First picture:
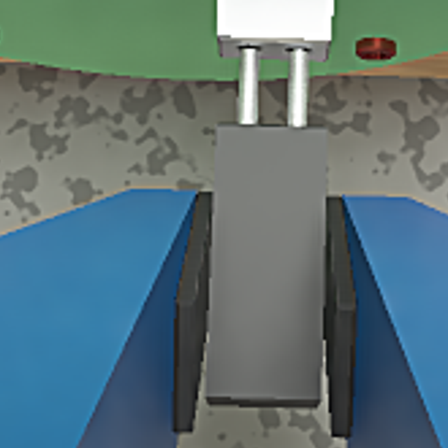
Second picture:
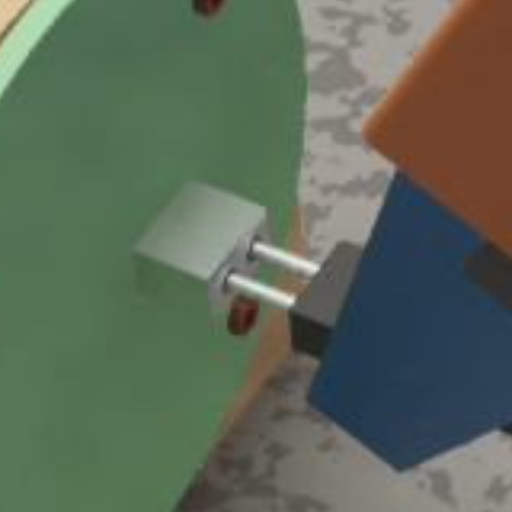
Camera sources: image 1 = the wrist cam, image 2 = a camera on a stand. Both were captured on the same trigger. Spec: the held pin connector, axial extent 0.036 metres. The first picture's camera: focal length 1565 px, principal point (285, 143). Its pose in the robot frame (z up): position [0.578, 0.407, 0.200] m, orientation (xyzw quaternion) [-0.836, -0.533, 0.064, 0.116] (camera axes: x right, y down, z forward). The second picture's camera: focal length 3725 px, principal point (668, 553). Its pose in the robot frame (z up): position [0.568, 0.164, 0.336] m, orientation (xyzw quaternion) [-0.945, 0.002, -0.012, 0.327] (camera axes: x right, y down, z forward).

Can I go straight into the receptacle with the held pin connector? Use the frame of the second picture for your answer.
Yes. It's lined up and straight, so push it straight in.
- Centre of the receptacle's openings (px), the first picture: (273, 51)
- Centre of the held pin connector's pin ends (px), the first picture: (274, 52)
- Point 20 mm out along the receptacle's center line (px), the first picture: (266, 239)
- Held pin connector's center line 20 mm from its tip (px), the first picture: (268, 241)
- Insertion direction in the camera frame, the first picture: [0.03, -0.96, 0.26]
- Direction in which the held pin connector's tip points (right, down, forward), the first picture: [0.03, -0.96, 0.26]
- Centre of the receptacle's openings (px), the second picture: (242, 265)
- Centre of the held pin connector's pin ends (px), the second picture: (243, 265)
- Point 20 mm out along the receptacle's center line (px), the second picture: (408, 332)
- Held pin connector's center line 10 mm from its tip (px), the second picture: (326, 297)
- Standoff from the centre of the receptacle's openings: 0 mm
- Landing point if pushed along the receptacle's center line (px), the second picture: (242, 264)
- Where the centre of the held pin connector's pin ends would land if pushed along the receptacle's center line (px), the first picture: (274, 50)
